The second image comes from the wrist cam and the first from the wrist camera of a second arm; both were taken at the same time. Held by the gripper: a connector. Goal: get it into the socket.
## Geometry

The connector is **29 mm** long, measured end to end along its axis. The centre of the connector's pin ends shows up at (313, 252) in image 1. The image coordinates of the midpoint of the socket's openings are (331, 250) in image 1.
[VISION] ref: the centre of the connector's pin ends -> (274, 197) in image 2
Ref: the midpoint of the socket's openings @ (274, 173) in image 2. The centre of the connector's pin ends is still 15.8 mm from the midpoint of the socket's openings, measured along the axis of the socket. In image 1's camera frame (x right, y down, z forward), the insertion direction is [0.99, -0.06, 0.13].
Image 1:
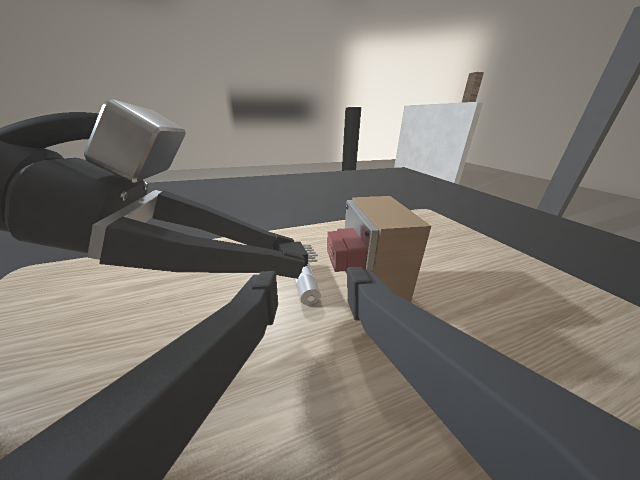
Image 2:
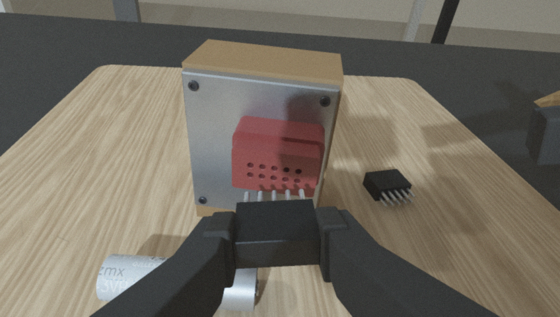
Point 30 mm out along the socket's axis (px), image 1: (297, 253)
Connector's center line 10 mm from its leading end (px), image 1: (302, 253)
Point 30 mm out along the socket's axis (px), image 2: (263, 225)
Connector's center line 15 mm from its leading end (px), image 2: (275, 224)
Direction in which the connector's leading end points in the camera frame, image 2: [-0.04, -0.50, 0.87]
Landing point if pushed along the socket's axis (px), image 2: (279, 172)
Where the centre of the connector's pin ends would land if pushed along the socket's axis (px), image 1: (331, 251)
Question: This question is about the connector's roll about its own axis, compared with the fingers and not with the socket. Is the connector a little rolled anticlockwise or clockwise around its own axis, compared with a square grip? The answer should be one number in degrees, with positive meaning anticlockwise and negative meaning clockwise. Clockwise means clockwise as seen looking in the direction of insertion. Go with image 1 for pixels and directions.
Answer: 0.0
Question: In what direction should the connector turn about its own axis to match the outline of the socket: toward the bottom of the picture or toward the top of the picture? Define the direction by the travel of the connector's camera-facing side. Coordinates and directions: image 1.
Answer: Down
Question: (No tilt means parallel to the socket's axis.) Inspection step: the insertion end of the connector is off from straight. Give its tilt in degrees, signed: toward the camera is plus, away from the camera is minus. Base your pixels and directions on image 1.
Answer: -9.9°
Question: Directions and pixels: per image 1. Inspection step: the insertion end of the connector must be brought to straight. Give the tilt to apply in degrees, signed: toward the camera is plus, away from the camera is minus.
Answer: 9.9°
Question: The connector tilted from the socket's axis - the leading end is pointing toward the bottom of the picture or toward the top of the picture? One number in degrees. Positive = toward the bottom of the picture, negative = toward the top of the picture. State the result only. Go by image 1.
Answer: 0.0
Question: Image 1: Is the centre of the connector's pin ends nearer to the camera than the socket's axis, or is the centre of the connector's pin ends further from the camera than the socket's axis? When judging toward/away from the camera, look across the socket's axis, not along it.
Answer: Nearer
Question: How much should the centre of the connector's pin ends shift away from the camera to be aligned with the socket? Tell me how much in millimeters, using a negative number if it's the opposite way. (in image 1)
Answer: 2.2
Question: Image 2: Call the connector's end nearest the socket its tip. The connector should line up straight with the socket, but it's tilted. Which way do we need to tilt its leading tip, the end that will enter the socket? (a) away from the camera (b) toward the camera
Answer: b
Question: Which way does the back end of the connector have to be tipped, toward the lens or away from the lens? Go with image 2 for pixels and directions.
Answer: Away from the lens
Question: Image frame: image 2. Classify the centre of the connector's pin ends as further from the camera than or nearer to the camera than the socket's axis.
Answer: Nearer
